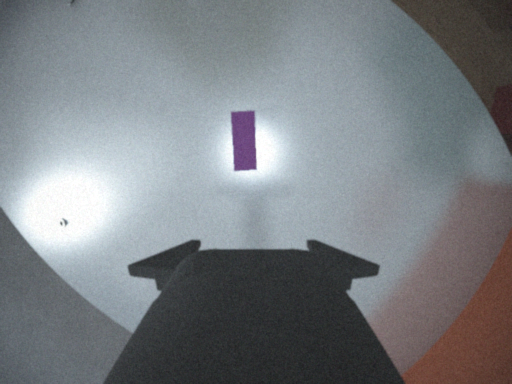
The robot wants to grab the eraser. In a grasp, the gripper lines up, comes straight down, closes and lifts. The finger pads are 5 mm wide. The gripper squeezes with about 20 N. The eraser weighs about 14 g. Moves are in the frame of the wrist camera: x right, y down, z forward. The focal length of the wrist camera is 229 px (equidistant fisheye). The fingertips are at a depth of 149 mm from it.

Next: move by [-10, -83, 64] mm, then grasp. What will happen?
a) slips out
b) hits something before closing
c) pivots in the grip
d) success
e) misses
e

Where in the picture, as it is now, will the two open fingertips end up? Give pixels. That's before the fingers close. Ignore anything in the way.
[206, 140] and [280, 140]

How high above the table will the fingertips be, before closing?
16 mm
